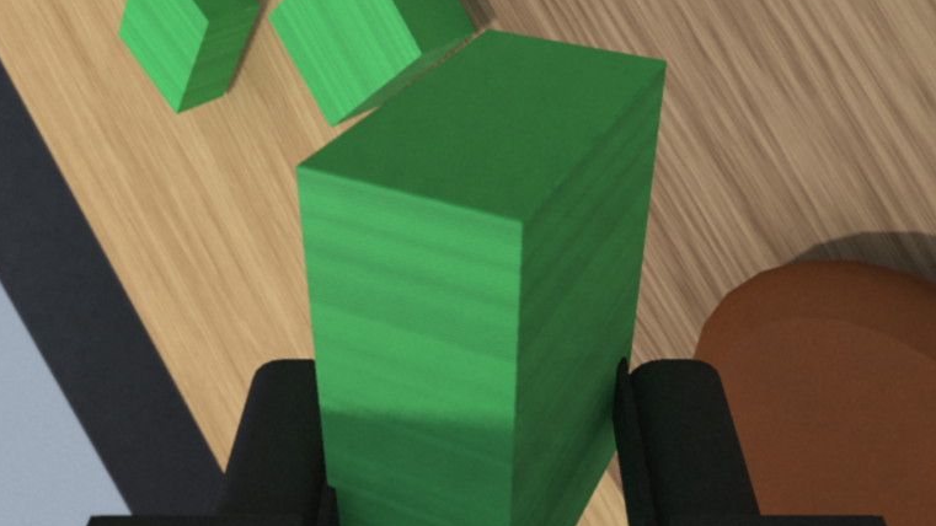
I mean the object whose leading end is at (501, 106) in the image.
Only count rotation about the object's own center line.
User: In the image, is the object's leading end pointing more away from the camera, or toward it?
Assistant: toward

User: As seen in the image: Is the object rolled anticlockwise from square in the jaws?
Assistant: no

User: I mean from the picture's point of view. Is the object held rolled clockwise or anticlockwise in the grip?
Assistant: clockwise

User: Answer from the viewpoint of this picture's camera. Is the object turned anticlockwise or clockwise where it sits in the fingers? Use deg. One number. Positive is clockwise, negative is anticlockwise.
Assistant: +25

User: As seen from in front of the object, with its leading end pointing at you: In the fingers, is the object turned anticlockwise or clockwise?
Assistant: clockwise
